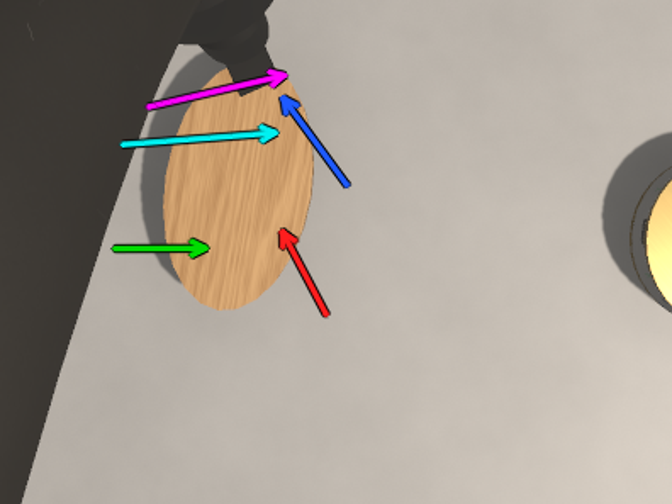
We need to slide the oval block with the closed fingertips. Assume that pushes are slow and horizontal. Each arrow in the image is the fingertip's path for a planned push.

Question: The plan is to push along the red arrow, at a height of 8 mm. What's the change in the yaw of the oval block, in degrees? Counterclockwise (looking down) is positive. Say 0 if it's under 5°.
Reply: 0
